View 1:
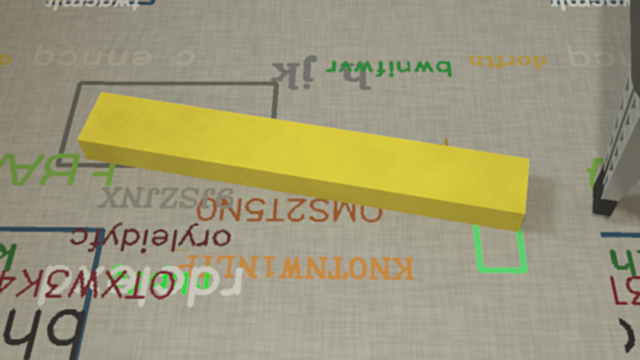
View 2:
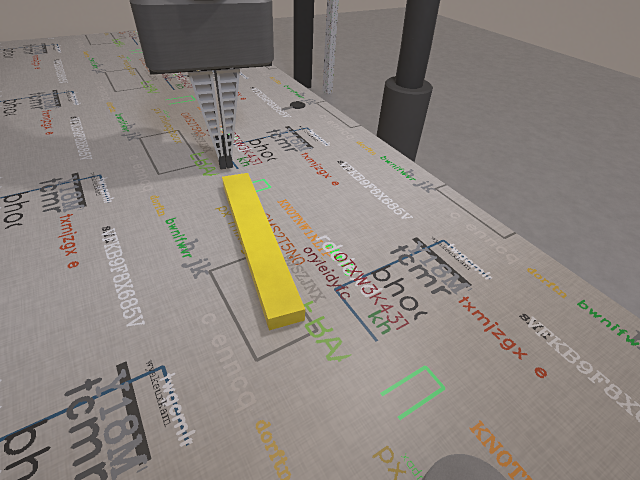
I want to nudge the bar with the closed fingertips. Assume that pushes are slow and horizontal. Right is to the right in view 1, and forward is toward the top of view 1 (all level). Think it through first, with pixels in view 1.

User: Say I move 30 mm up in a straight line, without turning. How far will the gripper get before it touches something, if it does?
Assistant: Path of the gripper's tip: (601, 201) to (620, 163)
Height above the table: 6 mm to 36 mm
Nothing is in the way.
Answer: All the way
